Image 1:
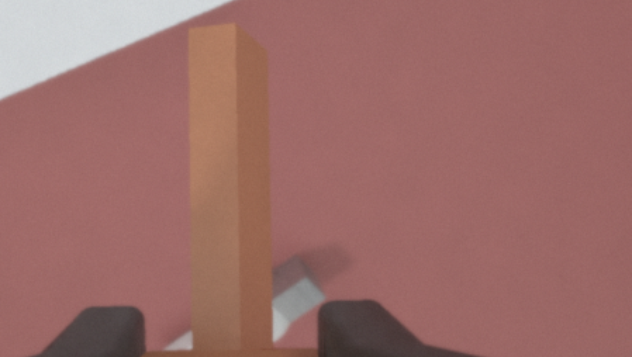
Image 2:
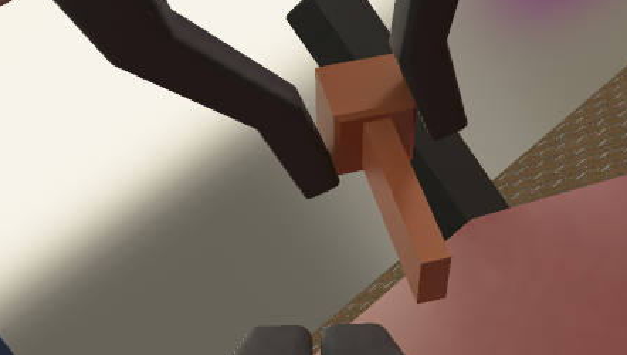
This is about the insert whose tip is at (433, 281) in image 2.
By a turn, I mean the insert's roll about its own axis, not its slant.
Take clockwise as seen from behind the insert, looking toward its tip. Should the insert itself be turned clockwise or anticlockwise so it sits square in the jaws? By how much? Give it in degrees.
clockwise, 19 degrees
